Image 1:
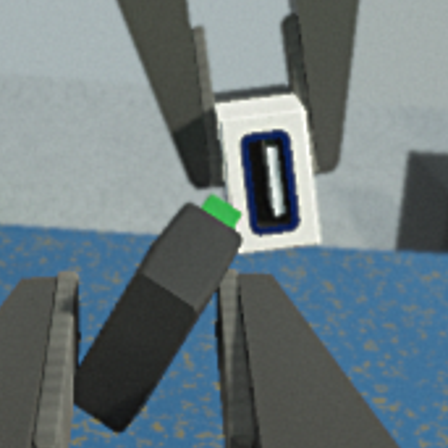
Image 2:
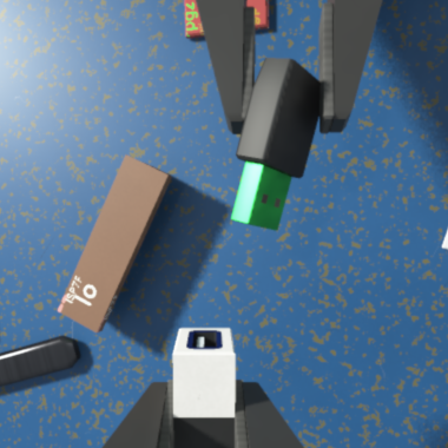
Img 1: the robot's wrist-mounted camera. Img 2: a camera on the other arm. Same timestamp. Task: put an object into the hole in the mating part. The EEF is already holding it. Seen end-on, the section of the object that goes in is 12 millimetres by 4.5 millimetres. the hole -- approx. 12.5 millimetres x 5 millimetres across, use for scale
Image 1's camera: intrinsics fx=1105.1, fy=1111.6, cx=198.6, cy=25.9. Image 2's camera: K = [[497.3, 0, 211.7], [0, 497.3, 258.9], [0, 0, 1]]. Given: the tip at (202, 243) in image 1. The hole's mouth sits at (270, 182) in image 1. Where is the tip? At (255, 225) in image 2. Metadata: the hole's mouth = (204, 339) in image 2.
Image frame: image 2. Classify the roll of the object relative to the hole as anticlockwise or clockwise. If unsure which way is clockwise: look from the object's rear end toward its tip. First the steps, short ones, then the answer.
Across its tip, its midline runs from (246, 223) to (264, 228)
Matched to the hole, that would run from (244, 222) to (265, 228)
So it's rolled about 37° clockwise
Answer: Clockwise

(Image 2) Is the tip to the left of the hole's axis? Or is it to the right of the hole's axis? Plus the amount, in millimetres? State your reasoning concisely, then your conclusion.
Tip at (255, 225), hole at (204, 339)
Gap along the axis ≈ 24.1 mm
Pushed straight in, it lands at (253, 339)
Its miss has a component of 49.2 px to the right
Scale that way ≈ 4.7 px/mm
Offset = 49.2 / 4.7 = 10.5 mm
Answer: Right, 10.5 mm

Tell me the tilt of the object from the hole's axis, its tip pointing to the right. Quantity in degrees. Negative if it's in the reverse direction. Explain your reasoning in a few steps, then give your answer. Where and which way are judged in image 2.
Tip at (255, 225)
30 mm back along its center line: (293, 80)
If it were straight, that would be at (256, 76)
The difference has a component of 37.0 px to the right
At about 4.99 px/mm, that's 37.0 / 4.99 = 7.4 mm
Its rear end leans asin(7.4 / 30) = 14° that way, so its tip points to the left
Answer: -14

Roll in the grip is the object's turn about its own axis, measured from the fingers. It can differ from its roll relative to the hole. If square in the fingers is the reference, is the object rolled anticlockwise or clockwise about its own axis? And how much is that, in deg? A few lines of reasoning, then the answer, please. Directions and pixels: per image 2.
Across its tip, its midline runs from (246, 223) to (264, 228)
Square in the fingers, that would run from (244, 222) to (265, 228)
So it's rolled about 30° clockwise
Answer: Clockwise, 30 degrees
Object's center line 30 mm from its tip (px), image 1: (134, 346)
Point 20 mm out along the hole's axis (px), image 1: (286, 222)
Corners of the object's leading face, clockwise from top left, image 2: (230, 219), (260, 226), (278, 231), (248, 224)
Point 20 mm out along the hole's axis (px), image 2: (204, 245)
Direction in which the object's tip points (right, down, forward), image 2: [-0.25, 0.96, 0.11]
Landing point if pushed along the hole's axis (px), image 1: (196, 192)

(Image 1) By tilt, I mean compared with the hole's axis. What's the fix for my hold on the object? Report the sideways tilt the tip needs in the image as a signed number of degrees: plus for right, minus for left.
-14°

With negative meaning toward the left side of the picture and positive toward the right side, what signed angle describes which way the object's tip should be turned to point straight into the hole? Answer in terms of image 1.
-14°
